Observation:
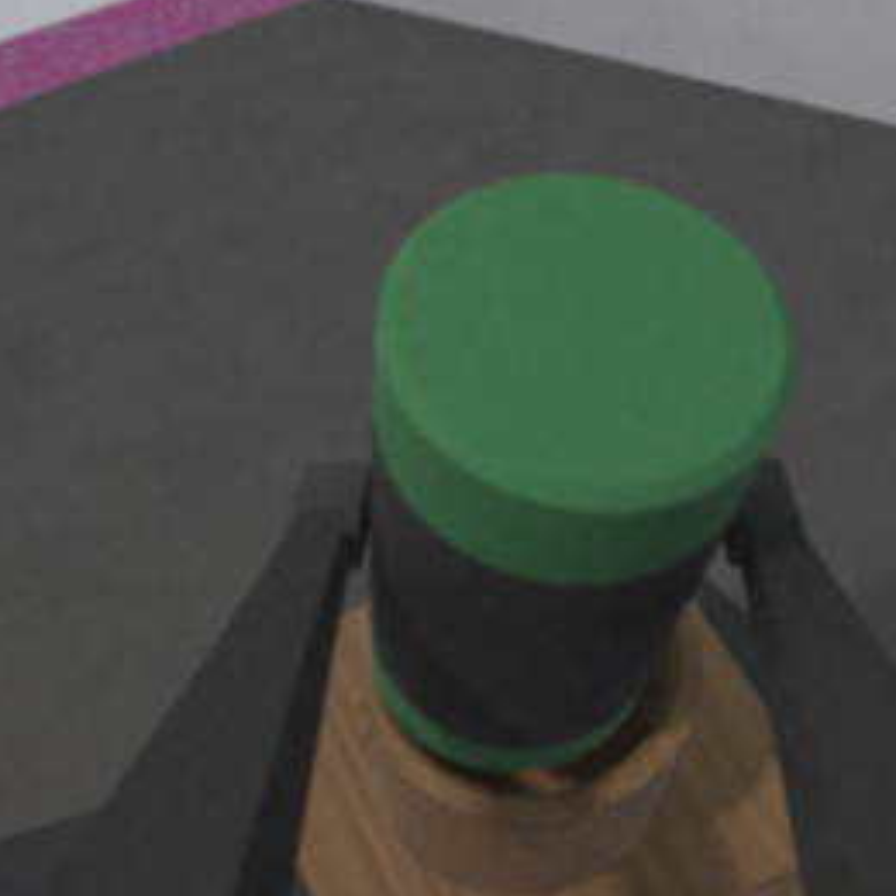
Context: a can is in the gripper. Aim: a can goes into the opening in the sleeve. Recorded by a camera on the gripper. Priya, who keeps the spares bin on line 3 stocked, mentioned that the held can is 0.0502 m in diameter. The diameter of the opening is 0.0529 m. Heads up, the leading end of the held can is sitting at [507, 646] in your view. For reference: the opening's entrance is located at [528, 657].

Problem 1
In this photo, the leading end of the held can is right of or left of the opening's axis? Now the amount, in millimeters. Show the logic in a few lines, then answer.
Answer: Leading end at [507, 646], opening at [528, 657]
Gap along the axis ≈ 3.7 mm
Pushed straight in, it lands at [506, 654]
Its miss has a component of 21.7 px left
Scale that way ≈ 5.47 px/mm
Offset = 21.7 / 5.47 = 4.0 mm
=> left, 4.0 mm
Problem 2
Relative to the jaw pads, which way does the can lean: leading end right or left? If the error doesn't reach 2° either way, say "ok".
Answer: left
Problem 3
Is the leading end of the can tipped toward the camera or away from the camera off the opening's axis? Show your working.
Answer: If it were straight, the can would be seen about 25° from end-on
It's seen about 23° from end-on
Its tail end leans 25 - 23 = 2° toward the camera, so its leading end points away from the camera
=> away
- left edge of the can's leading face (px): [381, 629]
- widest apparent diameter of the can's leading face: 254 px
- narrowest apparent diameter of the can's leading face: 224 px
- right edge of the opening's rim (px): [671, 667]
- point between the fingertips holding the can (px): [544, 483]
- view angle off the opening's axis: 24°
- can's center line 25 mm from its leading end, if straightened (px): [512, 584]
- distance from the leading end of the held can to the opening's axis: 4.0 mm
